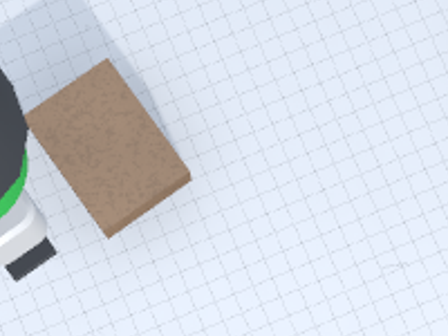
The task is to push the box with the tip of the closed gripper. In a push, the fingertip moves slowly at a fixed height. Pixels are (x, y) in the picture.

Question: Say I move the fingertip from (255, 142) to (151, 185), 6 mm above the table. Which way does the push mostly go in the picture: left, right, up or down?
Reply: left

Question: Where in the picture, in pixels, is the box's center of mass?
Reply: (107, 148)

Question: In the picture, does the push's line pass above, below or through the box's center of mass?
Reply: Below it

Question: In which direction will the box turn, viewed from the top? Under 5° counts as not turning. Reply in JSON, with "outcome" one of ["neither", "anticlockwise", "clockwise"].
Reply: {"outcome": "clockwise"}
